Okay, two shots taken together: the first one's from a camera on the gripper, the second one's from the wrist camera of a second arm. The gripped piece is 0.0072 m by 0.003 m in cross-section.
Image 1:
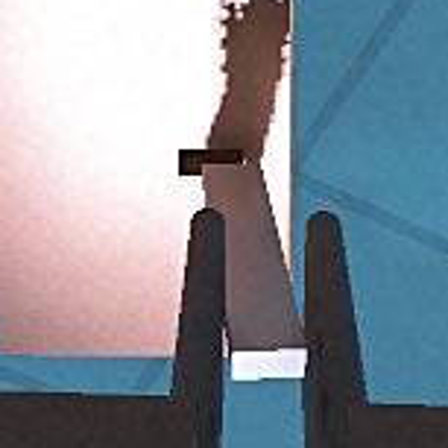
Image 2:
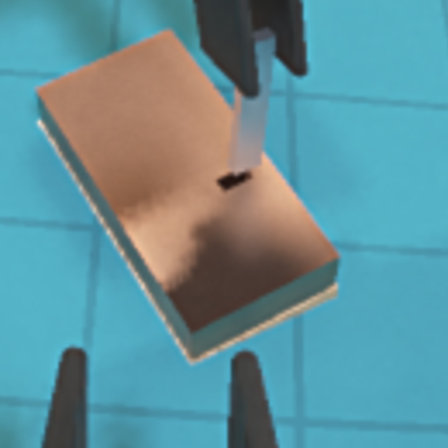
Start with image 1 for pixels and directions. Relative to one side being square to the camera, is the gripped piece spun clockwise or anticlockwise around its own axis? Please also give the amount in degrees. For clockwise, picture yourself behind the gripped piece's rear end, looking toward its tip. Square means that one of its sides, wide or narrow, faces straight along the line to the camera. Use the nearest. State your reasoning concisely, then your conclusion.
Across its tip, its midline runs from [202, 175] to [261, 174]
Square to the camera, that would run from [202, 180] to [260, 169]
So it's rolled about 11° clockwise
Answer: clockwise, 11°

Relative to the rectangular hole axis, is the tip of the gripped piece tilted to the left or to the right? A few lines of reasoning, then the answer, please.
Tip at [231, 174]
30 mm back along its center line: [259, 310]
If it were straight, that would be at [228, 331]
The difference has a component of 30.1 px to the right
At about 9.74 px/mm, that's 30.1 / 9.74 = 3.1 mm
Its rear end leans asin(3.1 / 30) = 6° that way, so its tip points to the left
Answer: left

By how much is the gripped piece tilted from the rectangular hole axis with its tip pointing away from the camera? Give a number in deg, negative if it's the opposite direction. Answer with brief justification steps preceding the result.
Tip at [231, 174]
30 mm back along its center line: [259, 310]
If it were straight, that would be at [228, 331]
The difference has a component of 21.4 px nearer to the camera
At about 7.95 px/mm, that's 21.4 / 7.95 = 2.7 mm
Its rear end leans asin(2.7 / 30) = 5° that way, so its tip points further from the camera
Answer: 5

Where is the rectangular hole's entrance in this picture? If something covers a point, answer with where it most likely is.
[210, 162]

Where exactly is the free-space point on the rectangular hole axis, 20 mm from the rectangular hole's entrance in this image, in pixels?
[205, 258]

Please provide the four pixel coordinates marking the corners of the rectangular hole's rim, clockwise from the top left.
[177, 149], [242, 149], [242, 175], [178, 175]

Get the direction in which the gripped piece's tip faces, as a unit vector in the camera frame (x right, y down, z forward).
[-0.05, -0.31, 0.95]

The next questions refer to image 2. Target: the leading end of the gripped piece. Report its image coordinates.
[244, 165]

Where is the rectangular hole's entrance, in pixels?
[234, 178]

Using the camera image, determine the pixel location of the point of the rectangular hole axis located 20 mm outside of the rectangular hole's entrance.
[236, 126]

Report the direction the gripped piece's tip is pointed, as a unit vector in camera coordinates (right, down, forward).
[0.03, 0.69, 0.73]

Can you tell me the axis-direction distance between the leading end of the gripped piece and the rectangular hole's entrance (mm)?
3.1 mm

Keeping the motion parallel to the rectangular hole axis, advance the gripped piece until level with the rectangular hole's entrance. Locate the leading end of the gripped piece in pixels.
[244, 173]

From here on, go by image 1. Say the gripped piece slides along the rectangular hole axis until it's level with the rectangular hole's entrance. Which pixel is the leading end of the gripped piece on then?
[232, 161]
